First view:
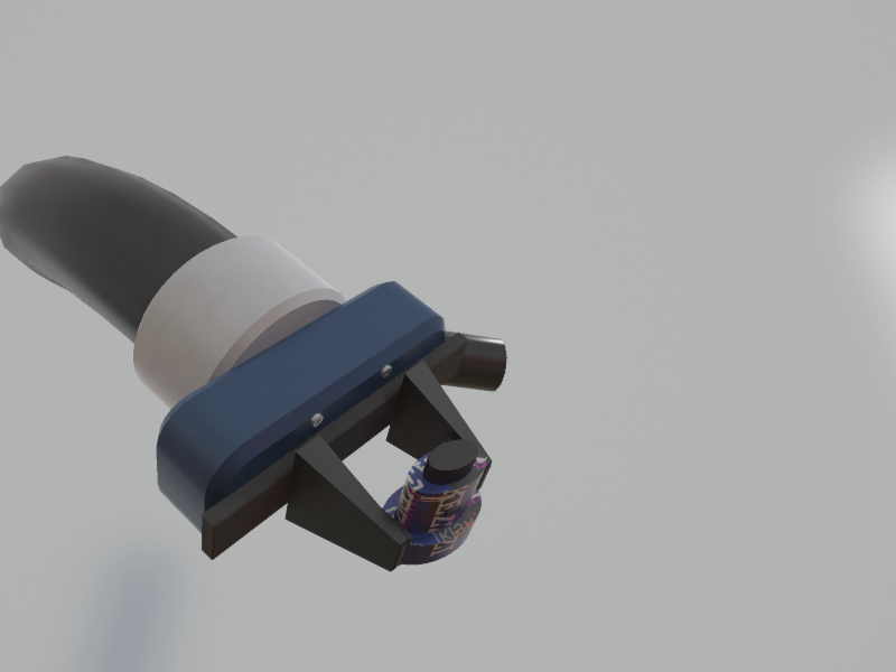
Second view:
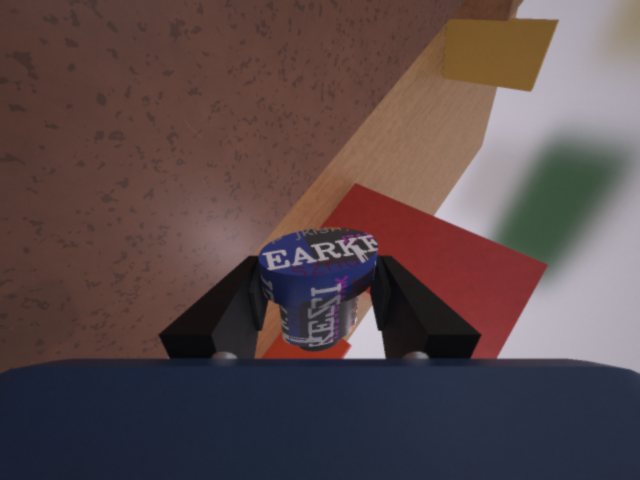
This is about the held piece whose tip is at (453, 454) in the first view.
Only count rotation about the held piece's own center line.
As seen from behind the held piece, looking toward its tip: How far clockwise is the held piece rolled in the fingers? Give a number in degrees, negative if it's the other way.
-17

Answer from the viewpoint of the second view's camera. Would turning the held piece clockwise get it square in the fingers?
Yes

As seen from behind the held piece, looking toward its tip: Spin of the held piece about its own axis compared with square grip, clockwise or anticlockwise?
Anticlockwise

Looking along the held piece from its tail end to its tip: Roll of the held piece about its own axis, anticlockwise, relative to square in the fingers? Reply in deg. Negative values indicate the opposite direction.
17
